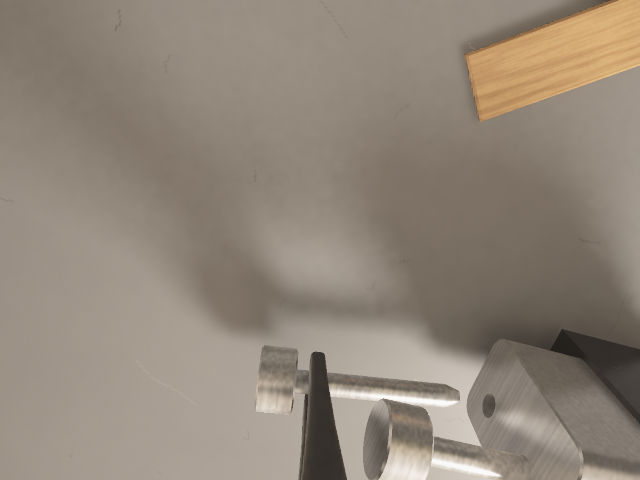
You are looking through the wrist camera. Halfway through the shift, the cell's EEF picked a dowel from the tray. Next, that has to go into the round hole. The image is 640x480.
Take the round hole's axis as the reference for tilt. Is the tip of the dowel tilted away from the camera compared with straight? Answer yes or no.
no

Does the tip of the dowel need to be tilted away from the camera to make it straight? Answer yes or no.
yes

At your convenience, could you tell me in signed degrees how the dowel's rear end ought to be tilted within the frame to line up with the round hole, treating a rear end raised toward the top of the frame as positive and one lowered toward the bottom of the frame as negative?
+7.2°

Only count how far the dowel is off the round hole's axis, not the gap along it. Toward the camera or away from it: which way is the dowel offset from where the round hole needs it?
Away

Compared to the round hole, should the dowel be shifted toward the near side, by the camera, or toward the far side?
Toward the near side, 5.5 mm.

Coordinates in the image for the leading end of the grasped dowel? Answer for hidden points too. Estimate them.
[457, 396]

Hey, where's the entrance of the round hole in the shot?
[488, 405]

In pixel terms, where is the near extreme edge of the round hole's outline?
[495, 406]

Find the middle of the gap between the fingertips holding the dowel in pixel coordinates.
[313, 378]

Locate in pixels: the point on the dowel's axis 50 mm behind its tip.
[292, 380]

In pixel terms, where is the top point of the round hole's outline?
[490, 393]

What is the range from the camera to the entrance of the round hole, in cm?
15.2 cm

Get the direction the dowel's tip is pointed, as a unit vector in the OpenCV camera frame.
[0.99, 0.12, 0.07]

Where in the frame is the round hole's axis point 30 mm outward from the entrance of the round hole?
[391, 382]

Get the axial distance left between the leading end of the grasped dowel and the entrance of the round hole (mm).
7.0 mm

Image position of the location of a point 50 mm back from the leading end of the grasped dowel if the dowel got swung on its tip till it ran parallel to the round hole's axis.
[297, 359]

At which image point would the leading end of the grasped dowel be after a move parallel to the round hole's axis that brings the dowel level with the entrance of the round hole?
[479, 401]
